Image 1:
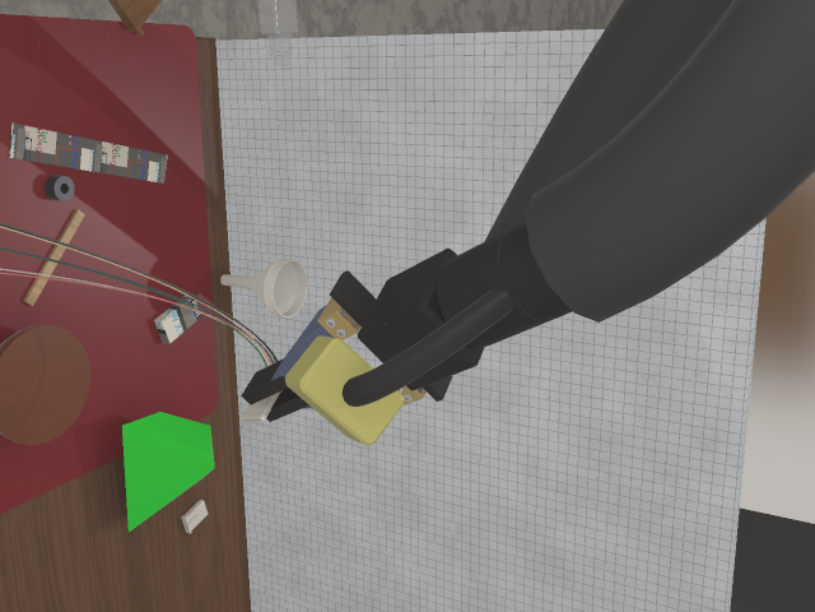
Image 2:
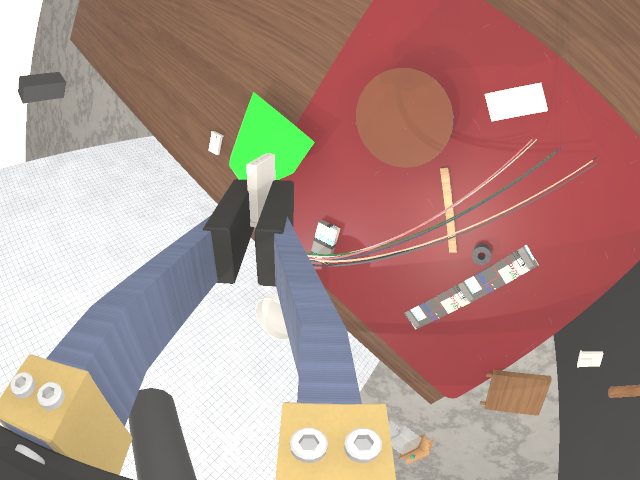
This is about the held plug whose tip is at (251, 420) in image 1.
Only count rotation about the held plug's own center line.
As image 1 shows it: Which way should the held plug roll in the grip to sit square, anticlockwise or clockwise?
anticlockwise
